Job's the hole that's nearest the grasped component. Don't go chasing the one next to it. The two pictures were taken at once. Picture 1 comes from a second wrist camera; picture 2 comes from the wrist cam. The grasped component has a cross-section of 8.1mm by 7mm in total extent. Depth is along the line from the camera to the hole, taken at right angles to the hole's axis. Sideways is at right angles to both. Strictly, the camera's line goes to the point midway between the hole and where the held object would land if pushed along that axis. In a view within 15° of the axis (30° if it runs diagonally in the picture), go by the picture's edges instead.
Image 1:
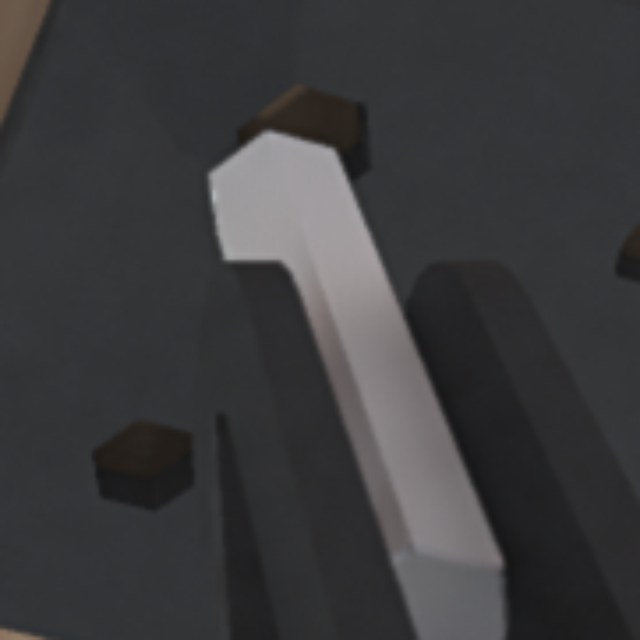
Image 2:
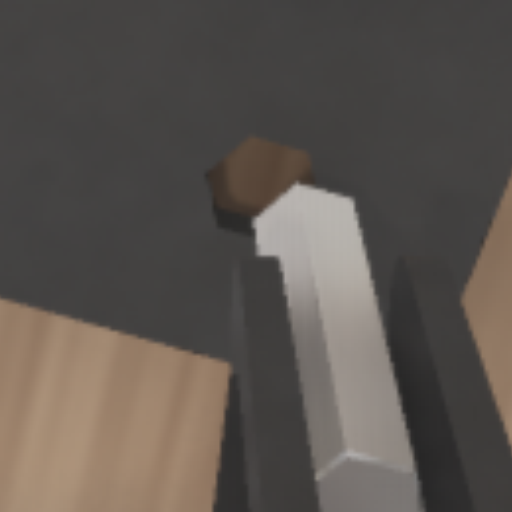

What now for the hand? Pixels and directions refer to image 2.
Shift the grasped component 2.7 mm to the left and 1.0 mm nearer to the camera. Then slide it straight in.
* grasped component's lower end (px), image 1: [274, 190]
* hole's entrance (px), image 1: [304, 149]
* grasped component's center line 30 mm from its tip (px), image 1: [391, 530]
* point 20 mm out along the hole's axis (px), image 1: [378, 336]
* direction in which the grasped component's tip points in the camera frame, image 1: [0.00, -0.56, 0.83]
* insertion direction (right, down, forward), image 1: [0.00, -0.55, 0.83]
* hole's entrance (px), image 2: [262, 190]
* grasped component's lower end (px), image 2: [308, 233]
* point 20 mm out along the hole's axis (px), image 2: [281, 323]
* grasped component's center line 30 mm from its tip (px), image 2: [350, 460]
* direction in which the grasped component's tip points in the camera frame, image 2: [0.00, -0.30, 0.96]
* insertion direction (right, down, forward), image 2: [0.00, -0.30, 0.95]
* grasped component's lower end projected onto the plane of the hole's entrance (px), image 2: [302, 197]
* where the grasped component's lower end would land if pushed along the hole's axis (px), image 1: [257, 140]
